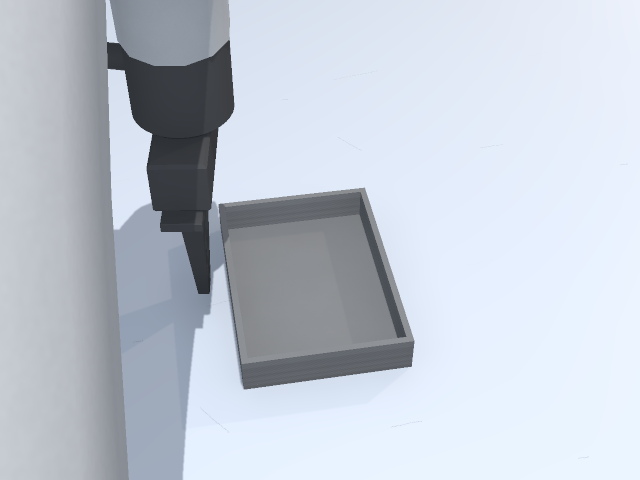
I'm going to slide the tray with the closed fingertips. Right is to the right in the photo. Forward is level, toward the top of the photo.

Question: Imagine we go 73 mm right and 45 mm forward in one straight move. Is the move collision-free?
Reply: No
